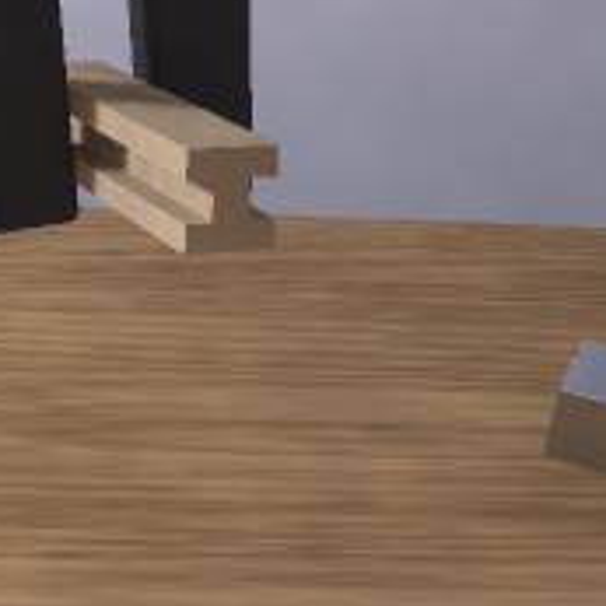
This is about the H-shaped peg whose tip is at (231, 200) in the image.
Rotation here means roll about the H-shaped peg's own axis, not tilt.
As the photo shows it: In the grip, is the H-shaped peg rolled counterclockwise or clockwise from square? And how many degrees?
Clockwise, 5°
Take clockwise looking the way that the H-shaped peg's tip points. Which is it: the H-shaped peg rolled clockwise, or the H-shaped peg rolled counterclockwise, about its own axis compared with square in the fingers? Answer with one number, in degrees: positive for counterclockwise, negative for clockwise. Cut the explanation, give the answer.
5
